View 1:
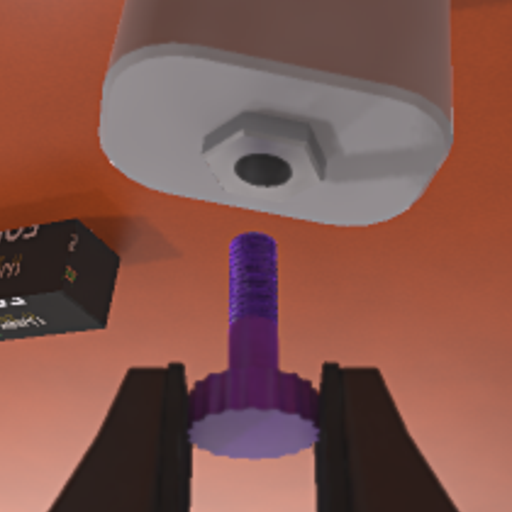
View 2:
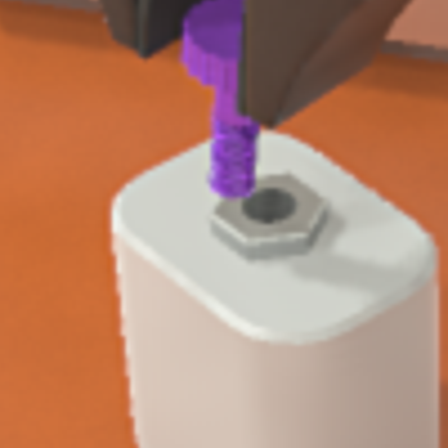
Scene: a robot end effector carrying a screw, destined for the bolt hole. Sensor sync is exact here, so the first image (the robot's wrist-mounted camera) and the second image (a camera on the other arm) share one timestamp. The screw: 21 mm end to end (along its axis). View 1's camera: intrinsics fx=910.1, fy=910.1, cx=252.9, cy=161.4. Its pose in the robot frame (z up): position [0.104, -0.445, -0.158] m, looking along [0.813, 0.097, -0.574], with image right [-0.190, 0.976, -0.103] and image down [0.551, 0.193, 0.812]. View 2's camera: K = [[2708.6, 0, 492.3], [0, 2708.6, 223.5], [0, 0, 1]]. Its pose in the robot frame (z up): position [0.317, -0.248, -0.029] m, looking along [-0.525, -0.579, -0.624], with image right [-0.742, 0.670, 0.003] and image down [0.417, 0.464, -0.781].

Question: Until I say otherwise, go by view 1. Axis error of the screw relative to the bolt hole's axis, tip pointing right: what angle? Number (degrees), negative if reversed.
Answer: -6
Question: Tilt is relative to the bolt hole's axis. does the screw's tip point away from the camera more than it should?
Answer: yes
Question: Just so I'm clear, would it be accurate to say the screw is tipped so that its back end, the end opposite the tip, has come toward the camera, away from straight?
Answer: Yes
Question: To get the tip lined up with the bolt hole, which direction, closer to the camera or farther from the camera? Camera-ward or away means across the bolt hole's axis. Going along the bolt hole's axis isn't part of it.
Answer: Closer
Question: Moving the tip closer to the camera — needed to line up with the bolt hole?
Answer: Yes
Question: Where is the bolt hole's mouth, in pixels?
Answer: [263, 170]
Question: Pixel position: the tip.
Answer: [253, 244]
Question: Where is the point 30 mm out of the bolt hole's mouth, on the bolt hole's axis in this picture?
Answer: [228, 462]
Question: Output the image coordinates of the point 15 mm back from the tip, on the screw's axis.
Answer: [253, 378]
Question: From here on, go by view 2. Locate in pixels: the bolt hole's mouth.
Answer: [269, 205]
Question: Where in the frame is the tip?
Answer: [231, 185]
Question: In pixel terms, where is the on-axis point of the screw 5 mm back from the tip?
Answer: [234, 148]
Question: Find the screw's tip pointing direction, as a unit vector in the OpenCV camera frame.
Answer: [-0.12, 0.76, 0.63]
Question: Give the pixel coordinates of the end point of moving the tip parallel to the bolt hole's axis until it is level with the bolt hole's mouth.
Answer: [234, 227]
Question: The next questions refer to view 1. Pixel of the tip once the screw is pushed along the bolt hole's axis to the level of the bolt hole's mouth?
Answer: [259, 197]
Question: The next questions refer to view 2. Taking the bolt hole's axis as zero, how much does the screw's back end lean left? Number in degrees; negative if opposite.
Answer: -6
